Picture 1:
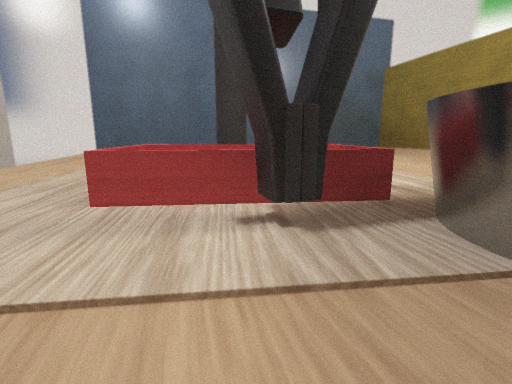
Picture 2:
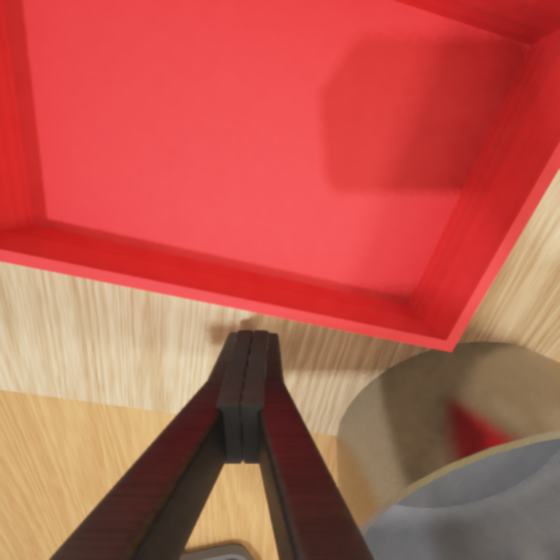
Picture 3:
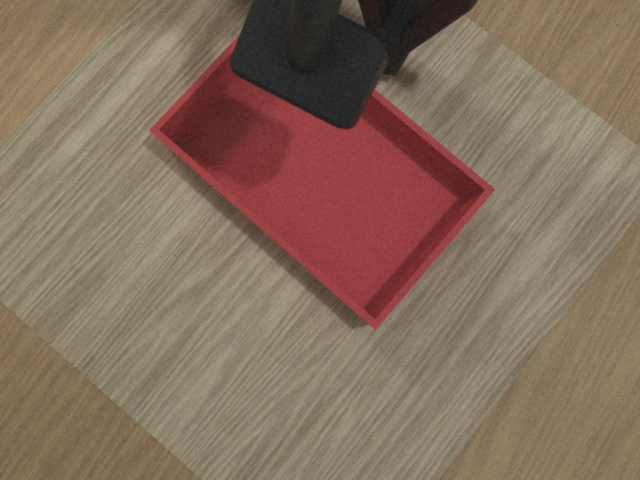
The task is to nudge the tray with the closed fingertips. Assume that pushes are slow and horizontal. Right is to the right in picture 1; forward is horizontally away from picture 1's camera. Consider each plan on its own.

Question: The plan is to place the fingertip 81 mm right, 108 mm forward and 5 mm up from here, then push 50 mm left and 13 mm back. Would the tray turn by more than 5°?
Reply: No.

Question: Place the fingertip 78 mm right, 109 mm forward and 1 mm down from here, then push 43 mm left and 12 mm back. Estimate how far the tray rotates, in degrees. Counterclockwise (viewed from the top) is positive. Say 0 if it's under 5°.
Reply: 0

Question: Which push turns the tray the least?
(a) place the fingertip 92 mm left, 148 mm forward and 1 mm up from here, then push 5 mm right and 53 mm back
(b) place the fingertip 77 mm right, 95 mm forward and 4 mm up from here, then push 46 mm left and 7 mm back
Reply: (b)

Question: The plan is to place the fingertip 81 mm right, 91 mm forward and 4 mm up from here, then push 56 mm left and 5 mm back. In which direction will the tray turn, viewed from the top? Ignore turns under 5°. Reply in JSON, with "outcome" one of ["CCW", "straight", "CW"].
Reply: {"outcome": "straight"}

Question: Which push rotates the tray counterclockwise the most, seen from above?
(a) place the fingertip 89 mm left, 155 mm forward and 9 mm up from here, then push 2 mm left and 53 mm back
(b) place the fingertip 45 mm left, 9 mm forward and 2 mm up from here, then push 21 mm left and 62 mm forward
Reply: (a)

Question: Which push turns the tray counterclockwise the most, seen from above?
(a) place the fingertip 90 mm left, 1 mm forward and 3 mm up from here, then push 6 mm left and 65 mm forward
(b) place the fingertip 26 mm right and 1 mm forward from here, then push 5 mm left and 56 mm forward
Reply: (b)

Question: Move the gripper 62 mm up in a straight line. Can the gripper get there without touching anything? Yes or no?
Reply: Yes

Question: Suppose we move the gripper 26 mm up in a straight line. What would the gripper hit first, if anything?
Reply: Nothing
